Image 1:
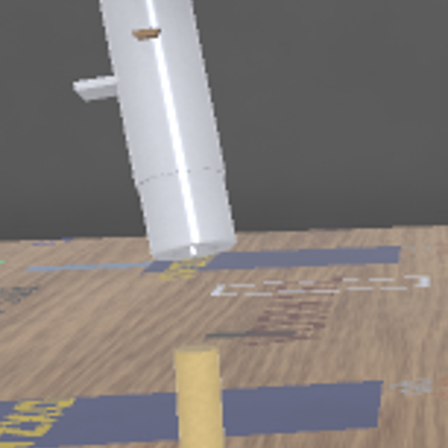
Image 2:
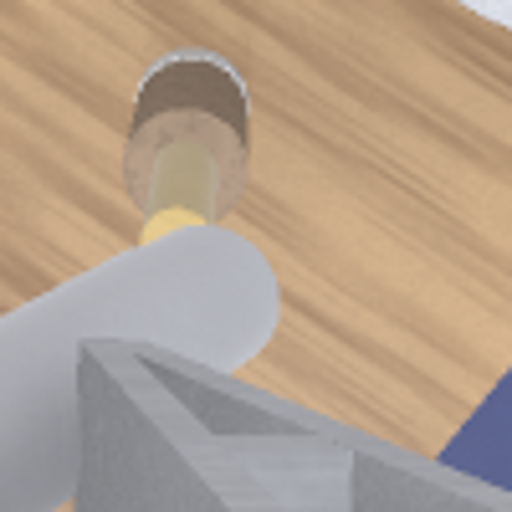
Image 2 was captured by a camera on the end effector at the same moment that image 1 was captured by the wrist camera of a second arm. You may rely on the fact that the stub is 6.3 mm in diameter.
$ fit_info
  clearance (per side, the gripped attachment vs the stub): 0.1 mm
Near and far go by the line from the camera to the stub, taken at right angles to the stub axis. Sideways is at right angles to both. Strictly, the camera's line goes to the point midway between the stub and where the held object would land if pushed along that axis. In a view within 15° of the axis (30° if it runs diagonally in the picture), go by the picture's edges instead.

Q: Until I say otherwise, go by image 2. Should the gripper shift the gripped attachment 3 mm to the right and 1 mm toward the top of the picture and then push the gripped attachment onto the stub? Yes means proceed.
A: No. That move goes the wrong way. Tilt the gripped attachment's tail end 18.5° to the right, pivoting on its leading end. Move the gripped attachment 3 mm to the left and 1 mm toward the top of the picture. Then push it straight on.
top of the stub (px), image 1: (196, 348)
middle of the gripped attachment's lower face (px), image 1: (195, 251)
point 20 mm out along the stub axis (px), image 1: (188, 216)
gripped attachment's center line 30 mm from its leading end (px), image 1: (156, 56)
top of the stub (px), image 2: (177, 242)
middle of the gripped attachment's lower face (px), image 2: (208, 295)
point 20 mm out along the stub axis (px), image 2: (171, 302)
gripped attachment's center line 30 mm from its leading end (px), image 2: (62, 387)
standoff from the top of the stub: 15 mm
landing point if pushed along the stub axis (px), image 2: (210, 251)
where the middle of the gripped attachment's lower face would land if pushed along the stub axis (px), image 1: (201, 351)
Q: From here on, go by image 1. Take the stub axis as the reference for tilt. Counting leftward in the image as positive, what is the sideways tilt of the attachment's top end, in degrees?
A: 7.0°
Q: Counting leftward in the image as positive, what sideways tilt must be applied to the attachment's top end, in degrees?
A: -7.0°
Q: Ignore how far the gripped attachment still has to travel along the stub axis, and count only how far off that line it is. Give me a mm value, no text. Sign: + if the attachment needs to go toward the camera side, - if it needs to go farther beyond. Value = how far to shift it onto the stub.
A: -3
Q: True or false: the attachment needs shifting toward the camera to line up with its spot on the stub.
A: False
